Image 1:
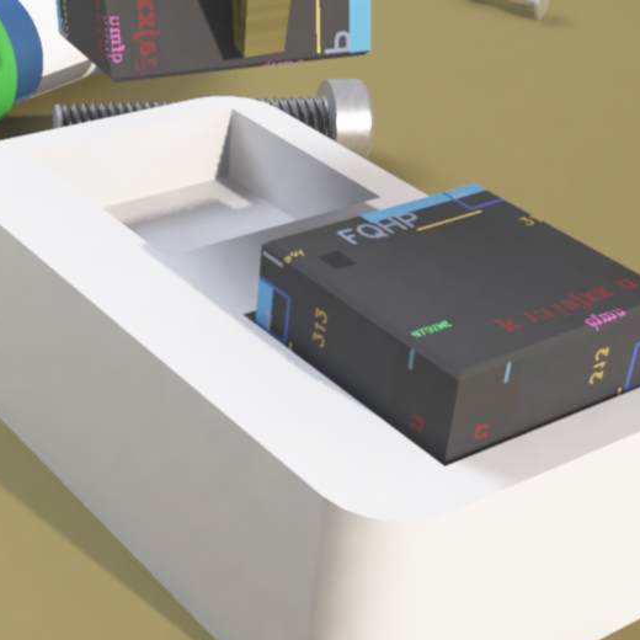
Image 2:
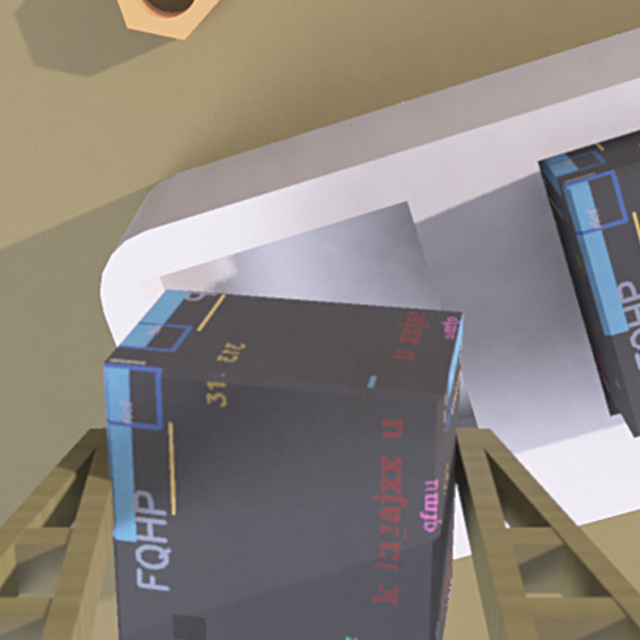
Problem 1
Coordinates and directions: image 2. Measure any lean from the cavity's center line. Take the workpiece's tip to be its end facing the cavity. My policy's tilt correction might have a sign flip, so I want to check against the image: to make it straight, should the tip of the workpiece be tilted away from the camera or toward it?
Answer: The tip should be tilted away from the camera.

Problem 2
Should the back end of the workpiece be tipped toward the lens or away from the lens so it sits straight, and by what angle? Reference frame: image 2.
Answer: Toward the lens, 3°

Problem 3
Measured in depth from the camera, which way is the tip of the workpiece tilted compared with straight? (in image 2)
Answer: Toward the camera

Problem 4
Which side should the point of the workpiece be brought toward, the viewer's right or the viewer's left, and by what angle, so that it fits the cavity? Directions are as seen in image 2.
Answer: The viewer's left, 10°

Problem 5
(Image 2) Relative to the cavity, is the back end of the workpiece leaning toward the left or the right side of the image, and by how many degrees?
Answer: Toward the left side, 10 degrees

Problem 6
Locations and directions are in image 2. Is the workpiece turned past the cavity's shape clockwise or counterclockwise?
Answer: clockwise
